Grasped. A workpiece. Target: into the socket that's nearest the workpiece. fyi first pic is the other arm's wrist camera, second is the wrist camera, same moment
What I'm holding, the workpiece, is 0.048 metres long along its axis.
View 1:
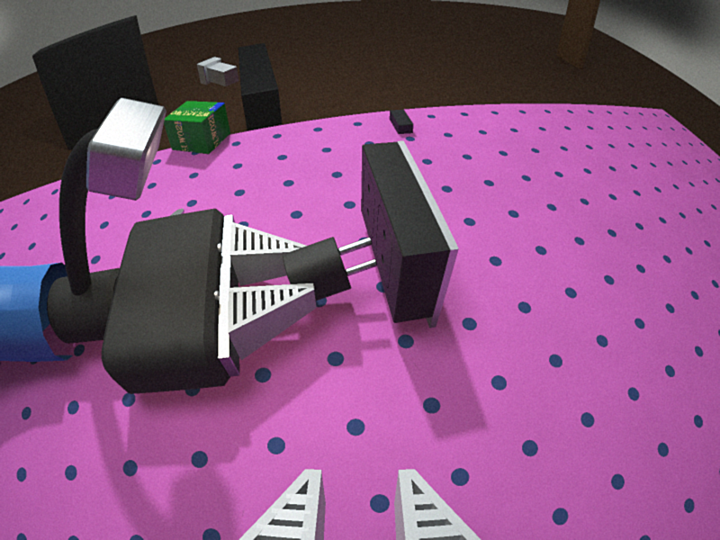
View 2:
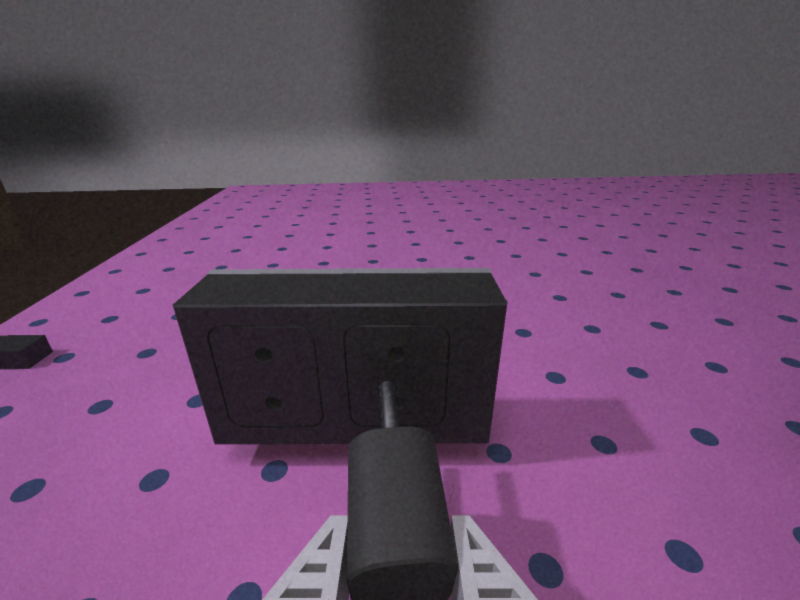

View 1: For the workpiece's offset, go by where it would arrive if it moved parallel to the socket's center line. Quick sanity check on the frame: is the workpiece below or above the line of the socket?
Below
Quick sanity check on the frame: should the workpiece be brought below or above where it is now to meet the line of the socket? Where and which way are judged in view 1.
Above
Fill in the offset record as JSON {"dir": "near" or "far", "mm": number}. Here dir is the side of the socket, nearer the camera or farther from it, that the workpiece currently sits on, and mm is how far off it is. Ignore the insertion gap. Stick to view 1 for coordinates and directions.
{"dir": "far", "mm": 6.8}
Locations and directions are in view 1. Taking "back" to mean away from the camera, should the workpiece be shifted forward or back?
forward
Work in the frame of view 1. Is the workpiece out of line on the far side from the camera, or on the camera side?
On the far side from the camera, 6.8 mm.
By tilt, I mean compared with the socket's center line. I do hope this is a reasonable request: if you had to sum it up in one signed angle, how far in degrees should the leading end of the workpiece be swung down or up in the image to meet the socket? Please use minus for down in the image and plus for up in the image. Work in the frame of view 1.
-12°
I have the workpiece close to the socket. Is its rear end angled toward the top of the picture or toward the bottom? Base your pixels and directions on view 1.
Bottom
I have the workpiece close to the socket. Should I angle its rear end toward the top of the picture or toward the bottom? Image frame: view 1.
Top
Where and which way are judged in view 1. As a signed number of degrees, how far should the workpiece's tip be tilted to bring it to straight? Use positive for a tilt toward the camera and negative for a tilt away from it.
-5°
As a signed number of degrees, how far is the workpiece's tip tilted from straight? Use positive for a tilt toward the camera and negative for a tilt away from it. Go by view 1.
+5°
